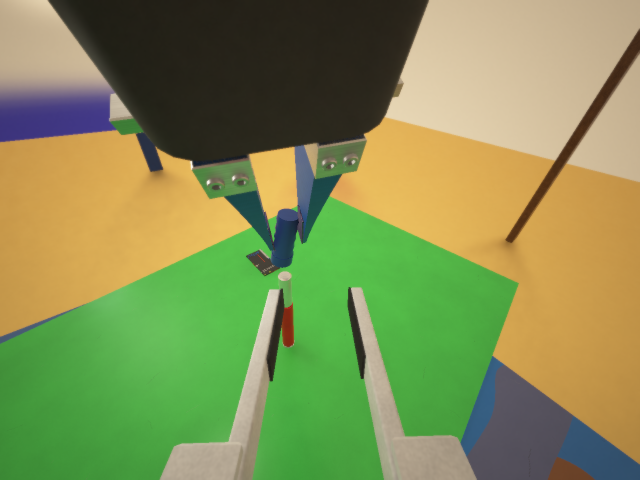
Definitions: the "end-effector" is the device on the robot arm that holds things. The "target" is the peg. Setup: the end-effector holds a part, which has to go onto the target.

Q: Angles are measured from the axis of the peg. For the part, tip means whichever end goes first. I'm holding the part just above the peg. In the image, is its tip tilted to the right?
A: No

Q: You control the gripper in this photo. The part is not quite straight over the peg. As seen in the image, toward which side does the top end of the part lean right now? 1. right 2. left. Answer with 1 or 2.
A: 1

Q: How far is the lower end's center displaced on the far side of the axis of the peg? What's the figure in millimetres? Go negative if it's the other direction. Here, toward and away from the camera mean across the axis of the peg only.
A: 3

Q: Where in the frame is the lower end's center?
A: (281, 260)

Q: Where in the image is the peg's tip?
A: (284, 275)

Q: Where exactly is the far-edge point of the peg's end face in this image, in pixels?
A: (284, 271)

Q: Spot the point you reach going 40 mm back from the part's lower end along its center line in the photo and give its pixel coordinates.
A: (287, 221)

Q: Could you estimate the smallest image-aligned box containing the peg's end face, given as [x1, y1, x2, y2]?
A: [279, 271, 290, 278]

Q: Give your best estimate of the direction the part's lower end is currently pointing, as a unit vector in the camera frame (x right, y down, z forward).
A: [-0.21, 0.75, 0.63]

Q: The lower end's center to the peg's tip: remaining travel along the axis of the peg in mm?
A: 14 mm

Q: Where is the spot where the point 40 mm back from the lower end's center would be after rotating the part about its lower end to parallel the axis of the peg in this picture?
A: (278, 219)

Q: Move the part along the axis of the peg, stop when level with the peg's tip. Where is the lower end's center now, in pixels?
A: (282, 272)
